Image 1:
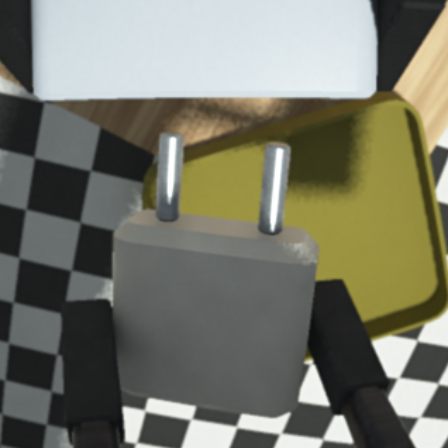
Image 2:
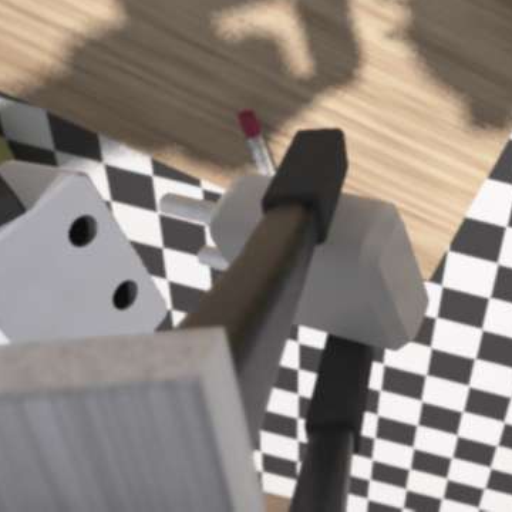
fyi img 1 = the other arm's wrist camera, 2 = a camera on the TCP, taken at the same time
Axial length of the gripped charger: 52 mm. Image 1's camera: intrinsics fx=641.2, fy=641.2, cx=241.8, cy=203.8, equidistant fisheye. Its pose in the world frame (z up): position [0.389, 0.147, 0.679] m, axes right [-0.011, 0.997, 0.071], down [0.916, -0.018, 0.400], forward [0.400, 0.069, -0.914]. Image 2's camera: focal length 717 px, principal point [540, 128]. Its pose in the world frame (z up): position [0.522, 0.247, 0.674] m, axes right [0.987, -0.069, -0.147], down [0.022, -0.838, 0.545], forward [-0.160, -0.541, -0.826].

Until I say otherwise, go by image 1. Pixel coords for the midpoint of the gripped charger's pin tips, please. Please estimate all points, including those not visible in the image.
[224, 138]
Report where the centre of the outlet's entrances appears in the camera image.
[219, 84]
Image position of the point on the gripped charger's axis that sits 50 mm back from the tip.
[206, 387]
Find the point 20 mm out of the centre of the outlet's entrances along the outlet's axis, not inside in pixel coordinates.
[220, 209]
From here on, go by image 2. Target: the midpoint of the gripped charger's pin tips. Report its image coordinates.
[184, 229]
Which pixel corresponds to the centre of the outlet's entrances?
[105, 264]
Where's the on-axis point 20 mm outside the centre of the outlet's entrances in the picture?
[184, 280]
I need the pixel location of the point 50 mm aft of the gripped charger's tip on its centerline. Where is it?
[399, 282]
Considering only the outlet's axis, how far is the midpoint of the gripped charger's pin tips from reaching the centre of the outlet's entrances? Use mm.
10 mm
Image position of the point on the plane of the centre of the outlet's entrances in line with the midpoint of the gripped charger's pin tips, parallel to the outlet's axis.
[145, 222]
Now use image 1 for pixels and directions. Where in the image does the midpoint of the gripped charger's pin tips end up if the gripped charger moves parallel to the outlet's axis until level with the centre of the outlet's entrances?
[224, 79]
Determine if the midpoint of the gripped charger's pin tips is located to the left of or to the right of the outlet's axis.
Right
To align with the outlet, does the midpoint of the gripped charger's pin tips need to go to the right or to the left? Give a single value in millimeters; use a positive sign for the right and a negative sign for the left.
-1
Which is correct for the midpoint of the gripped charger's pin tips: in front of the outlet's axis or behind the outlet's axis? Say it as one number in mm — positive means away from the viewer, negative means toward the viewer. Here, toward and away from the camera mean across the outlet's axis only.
12
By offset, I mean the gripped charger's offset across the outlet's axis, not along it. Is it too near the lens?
No
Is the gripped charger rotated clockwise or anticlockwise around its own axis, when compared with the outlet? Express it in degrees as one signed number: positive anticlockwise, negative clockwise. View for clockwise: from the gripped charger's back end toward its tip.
9
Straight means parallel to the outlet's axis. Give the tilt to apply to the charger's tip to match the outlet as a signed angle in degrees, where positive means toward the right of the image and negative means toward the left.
-5°
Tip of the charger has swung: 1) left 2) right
2
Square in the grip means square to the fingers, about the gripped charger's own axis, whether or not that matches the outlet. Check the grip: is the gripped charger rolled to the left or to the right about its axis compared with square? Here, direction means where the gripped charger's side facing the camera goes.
Left
